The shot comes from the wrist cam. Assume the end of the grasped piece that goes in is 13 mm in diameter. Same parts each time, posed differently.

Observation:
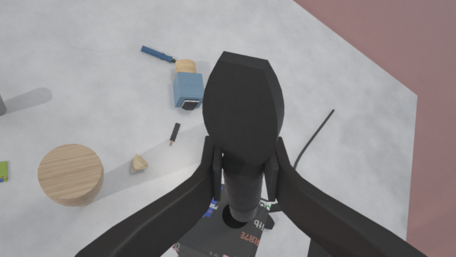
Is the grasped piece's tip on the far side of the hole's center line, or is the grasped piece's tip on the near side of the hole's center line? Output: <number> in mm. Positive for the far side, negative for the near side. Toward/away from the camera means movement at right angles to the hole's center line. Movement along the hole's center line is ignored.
2.2

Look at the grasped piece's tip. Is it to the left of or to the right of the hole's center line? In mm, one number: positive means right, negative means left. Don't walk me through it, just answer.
3.4

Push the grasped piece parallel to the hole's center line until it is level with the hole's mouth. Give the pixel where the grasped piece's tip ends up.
(243, 211)

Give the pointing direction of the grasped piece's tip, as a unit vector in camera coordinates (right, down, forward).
[0.05, 0.61, 0.79]

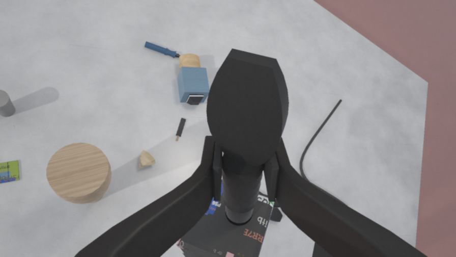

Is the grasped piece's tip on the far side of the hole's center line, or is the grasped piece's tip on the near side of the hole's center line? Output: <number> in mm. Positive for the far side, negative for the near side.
0.1

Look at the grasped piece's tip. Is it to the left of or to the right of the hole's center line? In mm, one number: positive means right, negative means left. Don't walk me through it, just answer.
0.1

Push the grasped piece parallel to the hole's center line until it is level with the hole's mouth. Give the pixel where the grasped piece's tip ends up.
(239, 211)

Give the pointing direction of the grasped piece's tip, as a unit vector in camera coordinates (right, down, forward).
[0.00, 0.62, 0.78]

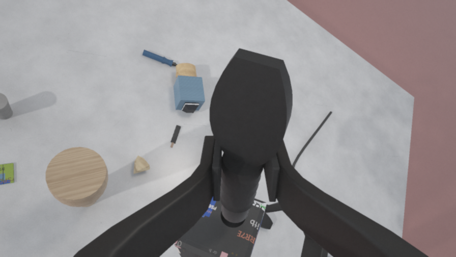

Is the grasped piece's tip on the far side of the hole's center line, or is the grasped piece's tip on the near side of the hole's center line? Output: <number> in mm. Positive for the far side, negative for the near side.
-2.6

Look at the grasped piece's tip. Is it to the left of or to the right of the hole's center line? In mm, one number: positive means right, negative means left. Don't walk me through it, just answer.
0.7

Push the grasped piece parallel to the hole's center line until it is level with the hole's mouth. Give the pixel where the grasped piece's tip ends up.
(234, 219)

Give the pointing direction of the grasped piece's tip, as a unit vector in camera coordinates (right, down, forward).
[-0.04, 0.62, 0.79]

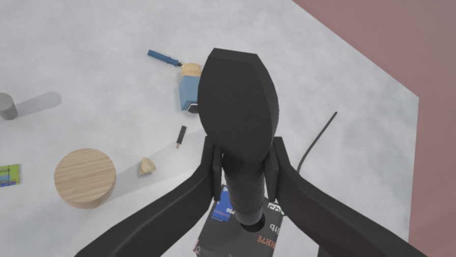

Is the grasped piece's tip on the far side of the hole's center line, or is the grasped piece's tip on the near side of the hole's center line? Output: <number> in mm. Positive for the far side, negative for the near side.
-1.2

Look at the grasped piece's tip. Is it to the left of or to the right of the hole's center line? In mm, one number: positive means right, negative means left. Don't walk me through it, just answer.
-2.4

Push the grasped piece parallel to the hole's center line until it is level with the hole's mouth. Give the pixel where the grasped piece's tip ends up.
(247, 220)

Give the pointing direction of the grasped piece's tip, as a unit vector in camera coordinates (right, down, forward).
[0.10, 0.64, 0.76]

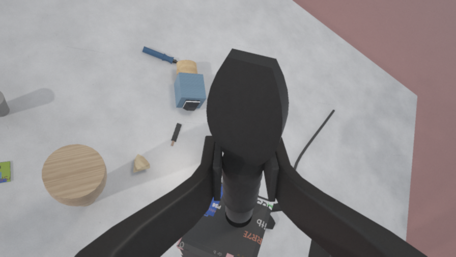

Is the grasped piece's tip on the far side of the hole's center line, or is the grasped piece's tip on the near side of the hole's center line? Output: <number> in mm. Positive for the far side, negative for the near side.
0.0

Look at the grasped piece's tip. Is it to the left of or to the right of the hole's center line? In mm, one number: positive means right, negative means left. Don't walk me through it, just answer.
0.0

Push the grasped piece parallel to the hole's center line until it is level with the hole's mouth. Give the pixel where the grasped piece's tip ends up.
(238, 214)

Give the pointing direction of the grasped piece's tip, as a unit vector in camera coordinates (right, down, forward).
[0.00, 0.62, 0.78]

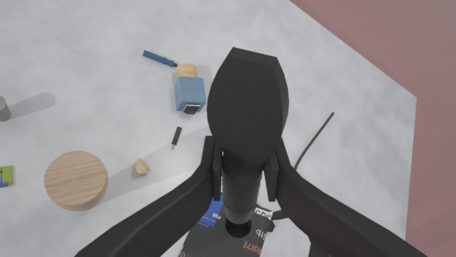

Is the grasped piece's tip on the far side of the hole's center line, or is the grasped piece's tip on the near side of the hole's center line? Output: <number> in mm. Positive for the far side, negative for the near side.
2.5

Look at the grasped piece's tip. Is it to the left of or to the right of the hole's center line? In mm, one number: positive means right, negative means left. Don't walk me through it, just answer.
-0.5

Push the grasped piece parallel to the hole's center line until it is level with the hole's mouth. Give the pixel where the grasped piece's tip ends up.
(237, 219)

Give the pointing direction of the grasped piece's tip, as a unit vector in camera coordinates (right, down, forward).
[0.00, 0.63, 0.78]
